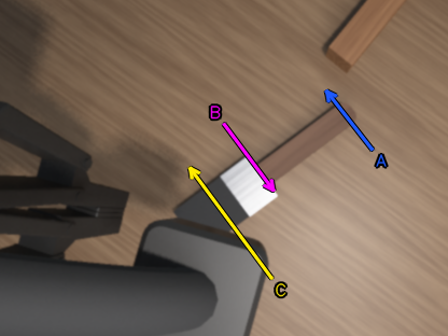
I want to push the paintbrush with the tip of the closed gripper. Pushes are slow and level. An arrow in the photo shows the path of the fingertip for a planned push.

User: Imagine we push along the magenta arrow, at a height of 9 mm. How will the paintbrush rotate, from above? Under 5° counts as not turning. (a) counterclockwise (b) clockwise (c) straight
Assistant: b
